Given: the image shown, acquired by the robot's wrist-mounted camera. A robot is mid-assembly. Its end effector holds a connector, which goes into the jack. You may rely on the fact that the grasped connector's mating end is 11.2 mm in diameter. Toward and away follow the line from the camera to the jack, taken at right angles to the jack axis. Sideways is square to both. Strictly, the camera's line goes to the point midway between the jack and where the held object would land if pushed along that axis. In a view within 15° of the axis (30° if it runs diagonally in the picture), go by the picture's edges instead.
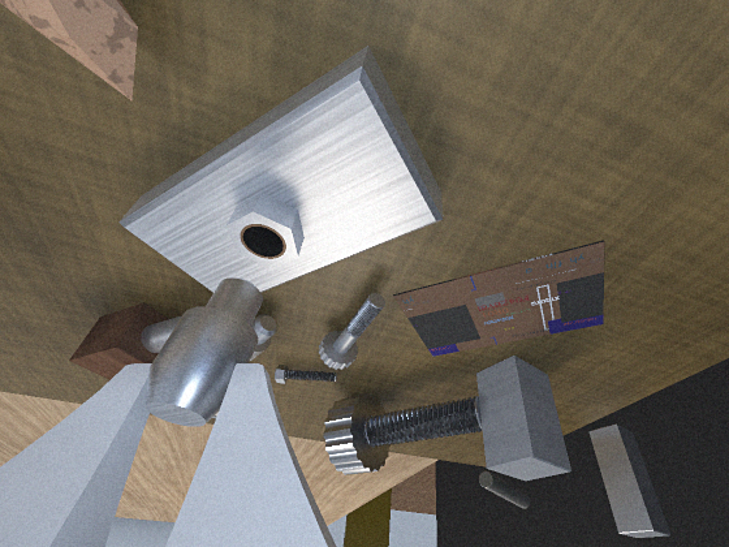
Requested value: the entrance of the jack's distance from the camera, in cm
11.6 cm

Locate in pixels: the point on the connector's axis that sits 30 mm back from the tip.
(189, 390)

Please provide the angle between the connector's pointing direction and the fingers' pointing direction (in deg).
7°

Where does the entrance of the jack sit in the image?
(263, 242)

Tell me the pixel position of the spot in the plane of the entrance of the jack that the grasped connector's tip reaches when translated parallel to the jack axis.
(263, 242)

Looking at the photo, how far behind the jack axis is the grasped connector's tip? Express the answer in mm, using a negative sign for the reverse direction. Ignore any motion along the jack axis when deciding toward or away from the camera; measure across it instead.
0

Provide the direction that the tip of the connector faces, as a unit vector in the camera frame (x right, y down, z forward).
[0.10, -0.76, 0.64]

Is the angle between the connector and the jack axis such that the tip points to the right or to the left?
right

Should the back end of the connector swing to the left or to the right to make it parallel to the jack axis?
right

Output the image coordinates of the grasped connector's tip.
(243, 288)
